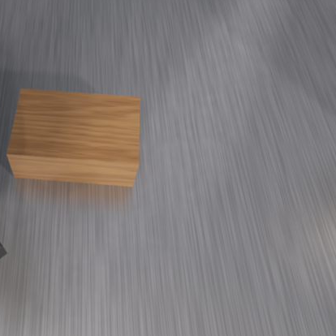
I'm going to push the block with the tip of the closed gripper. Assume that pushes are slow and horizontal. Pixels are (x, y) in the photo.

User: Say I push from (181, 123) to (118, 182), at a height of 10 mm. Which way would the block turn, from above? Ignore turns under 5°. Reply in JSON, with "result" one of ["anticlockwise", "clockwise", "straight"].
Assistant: {"result": "clockwise"}
